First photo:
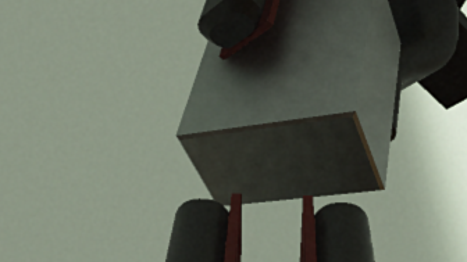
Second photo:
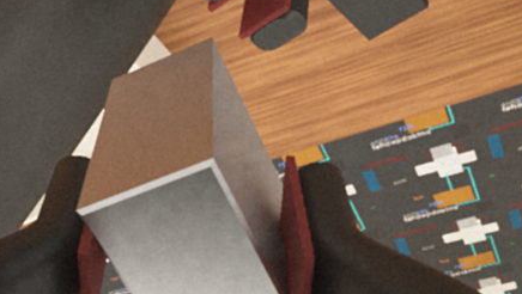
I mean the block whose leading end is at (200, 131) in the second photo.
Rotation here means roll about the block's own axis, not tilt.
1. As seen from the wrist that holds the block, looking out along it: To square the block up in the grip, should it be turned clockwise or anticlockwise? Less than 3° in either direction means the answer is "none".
clockwise
